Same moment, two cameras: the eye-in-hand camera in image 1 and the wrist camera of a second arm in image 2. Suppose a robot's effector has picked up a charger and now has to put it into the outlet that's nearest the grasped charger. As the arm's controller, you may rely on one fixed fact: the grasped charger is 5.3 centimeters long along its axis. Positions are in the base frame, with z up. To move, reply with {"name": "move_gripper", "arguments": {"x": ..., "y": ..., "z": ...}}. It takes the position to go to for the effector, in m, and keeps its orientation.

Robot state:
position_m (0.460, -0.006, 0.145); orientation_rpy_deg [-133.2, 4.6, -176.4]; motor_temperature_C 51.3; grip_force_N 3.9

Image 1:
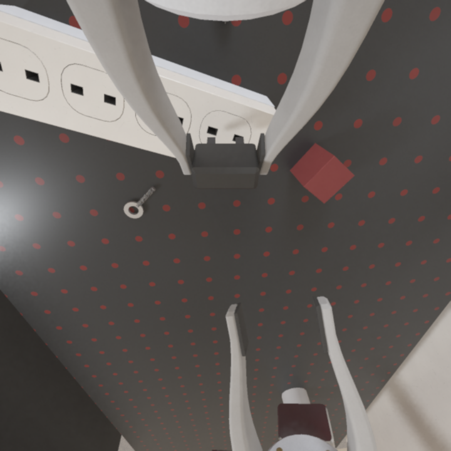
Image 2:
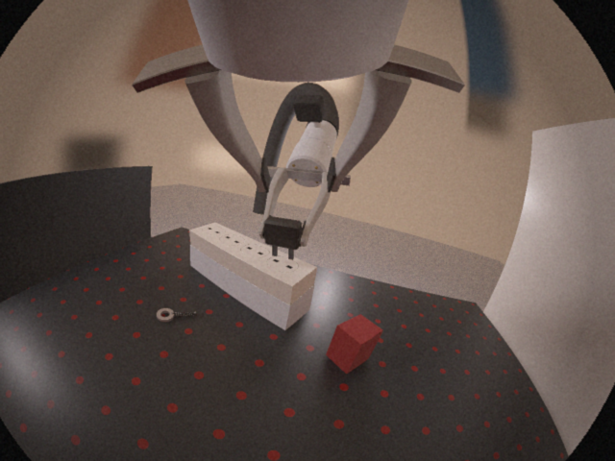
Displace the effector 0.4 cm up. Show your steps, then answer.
Now at (0.460, -0.006, 0.145)
Move by (0.000, 0.000, 0.004)
x: 0.460 + 0.000 = 0.460
y: -0.006 + 0.000 = -0.006
z: 0.145 + 0.004 = 0.149
Final answer: {"name": "move_gripper", "arguments": {"x": 0.460, "y": -0.006, "z": 0.149}}
